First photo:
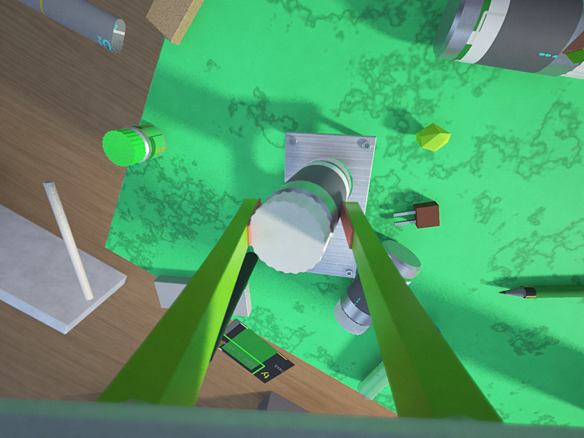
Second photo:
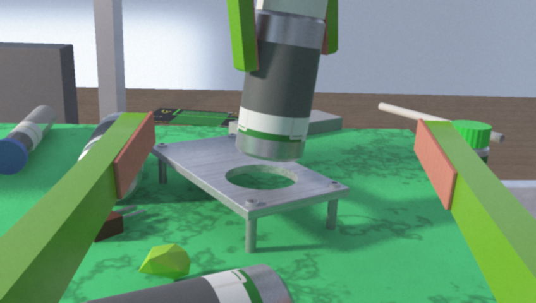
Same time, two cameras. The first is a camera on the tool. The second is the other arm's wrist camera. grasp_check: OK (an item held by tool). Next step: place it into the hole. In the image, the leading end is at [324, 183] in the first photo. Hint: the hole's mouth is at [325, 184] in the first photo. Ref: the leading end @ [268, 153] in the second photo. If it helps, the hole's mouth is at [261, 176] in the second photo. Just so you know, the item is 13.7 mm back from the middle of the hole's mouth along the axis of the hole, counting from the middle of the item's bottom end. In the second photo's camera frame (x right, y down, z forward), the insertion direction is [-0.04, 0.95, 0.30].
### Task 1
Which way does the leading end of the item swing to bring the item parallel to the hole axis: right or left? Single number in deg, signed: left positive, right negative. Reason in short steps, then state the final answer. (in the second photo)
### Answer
Leading end at [268, 153]
50 mm back along its center line: [284, 53]
If it were straight, that would be at [273, 53]
The difference has a component of 11.3 px right
At about 2.1 px/mm, that's 11.3 / 2.1 = 5.4 mm
Its tail end leans asin(5.4 / 50) = 6° that way, so its leading end points left
So: -6
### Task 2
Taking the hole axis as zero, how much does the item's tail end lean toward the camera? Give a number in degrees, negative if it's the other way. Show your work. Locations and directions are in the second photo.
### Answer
If it were straight, the item would be seen about 73° from end-on
It's seen about 77° from end-on
Its tail end leans 77 - 73 = 4° away from the camera, so its leading end points toward the camera
So: -4
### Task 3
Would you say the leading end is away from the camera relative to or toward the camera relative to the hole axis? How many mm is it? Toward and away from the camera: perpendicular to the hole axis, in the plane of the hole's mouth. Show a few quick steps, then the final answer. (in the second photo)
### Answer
The second photo: leading end at [268, 153], hole at [261, 176]
The first photo: leading end at [324, 183], hole at [325, 184]
Let g be the gap along the axis, d the offset away from the second photo's camera, and s the offset to the right in the second photo
s ≈ 3.2 mm
In the second photo it looks 11.6 mm out along the axis: 0.94 g + 0.34 d = 11.6
In the first photo it looks -0.6 mm out along the axis: 0.3 g + 0.84 d - 0.45 s = -0.6
Solving: g = 13.8 mm, d = -3.9 mm
So: Toward, 3.9 mm
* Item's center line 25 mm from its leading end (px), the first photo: [316, 195]
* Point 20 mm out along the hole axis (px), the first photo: [324, 193]
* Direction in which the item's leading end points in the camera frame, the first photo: [0.30, -0.39, 0.87]
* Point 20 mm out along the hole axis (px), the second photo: [263, 139]
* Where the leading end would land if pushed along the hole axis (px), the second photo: [267, 179]
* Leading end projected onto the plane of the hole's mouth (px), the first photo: [325, 177]
